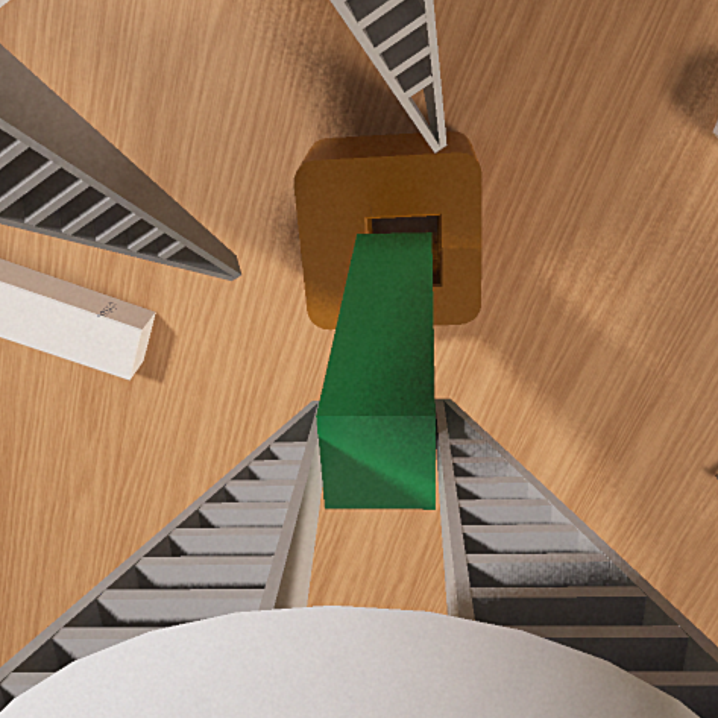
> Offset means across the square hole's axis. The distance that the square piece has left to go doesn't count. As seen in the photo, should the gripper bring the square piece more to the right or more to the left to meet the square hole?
It should bring it more to the right.

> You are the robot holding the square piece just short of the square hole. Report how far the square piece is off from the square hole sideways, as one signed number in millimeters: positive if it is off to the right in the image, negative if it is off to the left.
-2.4 mm

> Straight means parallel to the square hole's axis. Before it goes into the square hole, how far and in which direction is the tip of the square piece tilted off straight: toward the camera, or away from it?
3° toward the camera

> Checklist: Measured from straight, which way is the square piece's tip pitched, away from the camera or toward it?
The tip is pitched 3° toward the camera.

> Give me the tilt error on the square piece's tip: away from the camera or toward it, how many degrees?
Toward the camera, 3°

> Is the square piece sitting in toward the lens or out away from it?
in

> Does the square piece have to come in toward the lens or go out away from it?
out

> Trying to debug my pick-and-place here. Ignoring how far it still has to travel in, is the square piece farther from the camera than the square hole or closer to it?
Closer
